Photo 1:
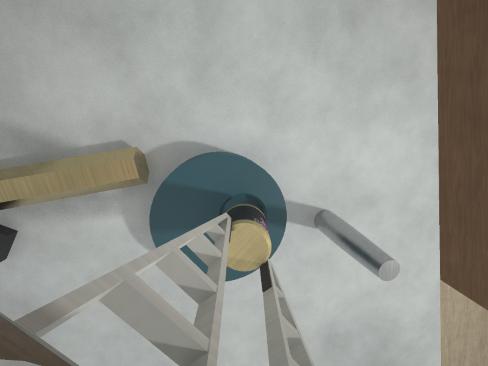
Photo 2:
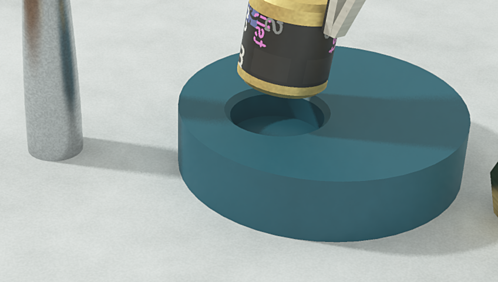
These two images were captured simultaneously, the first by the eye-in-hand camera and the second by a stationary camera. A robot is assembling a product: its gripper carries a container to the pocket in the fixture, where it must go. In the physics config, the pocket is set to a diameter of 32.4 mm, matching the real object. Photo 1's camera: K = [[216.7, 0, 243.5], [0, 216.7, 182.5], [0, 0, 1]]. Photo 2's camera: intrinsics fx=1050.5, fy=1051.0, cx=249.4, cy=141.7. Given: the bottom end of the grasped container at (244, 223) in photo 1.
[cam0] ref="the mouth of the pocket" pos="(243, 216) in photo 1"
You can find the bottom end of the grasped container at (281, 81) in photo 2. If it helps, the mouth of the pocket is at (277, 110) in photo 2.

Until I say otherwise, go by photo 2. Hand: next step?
Swing the container's back end 7.4 degrees to the left and 3.8 degrees nearer to the camera, pivoting on its leading end. Shift the container 1 mm to the left and 1 mm nearer to the camera. Then slide it straight in.
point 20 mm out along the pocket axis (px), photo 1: (247, 228)
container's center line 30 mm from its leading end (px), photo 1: (244, 247)
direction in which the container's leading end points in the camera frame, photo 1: [0.00, -0.27, 0.96]
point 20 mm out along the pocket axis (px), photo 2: (280, 57)
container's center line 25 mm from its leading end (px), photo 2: (294, 12)
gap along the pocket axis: 11 mm
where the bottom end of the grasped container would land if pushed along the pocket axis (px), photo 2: (279, 109)
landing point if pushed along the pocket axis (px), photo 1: (242, 217)
